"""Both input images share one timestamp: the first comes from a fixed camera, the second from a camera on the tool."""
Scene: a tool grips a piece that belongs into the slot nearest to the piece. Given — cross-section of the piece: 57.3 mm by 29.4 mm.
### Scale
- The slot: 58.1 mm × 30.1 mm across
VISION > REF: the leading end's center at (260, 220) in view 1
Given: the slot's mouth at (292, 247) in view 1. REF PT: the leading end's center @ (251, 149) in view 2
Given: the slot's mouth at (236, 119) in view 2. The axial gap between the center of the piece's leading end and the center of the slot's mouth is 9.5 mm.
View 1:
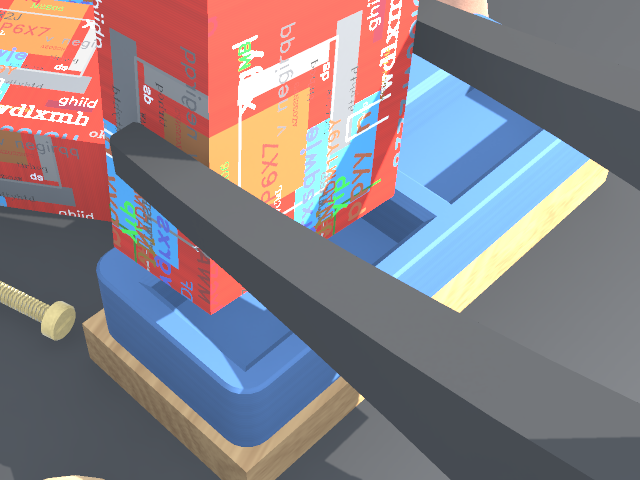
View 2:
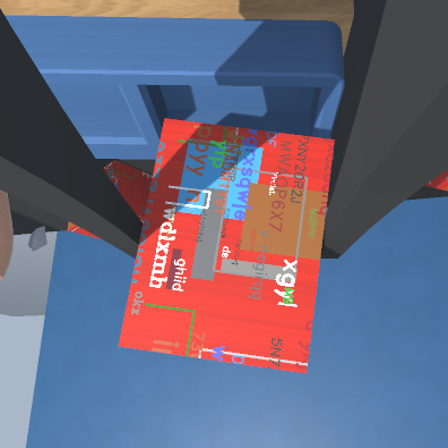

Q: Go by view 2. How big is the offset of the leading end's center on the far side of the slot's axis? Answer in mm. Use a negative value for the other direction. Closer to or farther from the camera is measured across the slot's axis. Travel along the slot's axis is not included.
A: 4.4

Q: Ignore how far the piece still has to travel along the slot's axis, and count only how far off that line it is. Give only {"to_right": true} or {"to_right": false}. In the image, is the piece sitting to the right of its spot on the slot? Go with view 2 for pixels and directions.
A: {"to_right": true}

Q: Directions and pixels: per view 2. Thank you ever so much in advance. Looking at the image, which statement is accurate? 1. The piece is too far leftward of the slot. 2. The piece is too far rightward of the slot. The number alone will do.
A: 2

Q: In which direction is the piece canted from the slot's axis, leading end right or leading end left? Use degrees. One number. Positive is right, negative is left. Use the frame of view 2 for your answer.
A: 8

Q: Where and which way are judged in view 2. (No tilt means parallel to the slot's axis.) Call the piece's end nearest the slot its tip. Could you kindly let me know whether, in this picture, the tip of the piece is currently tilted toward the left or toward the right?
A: The tip is tilted toward the right.

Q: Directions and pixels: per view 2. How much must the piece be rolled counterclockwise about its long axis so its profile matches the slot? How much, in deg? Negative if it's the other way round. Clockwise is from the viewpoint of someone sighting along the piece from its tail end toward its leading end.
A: -1

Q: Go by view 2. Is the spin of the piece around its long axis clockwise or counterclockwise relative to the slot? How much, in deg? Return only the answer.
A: Counterclockwise, 1°

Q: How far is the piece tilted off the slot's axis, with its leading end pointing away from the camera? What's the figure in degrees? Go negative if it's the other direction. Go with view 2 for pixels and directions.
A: -6

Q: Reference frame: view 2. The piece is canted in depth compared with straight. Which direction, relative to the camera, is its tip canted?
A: Toward the camera

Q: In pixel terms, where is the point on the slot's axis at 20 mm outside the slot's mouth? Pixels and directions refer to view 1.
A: (293, 185)

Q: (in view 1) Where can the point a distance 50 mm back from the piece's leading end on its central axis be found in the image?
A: (266, 10)

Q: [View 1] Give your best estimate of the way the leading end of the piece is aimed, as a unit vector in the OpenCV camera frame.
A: [-0.06, 0.78, 0.62]

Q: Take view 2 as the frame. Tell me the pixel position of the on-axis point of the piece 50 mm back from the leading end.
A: (230, 282)

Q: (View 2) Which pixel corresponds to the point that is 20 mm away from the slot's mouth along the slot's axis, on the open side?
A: (235, 168)

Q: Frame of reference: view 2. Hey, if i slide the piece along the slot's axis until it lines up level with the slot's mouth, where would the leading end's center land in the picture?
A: (251, 127)

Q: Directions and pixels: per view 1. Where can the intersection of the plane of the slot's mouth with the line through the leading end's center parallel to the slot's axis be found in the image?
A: (260, 249)
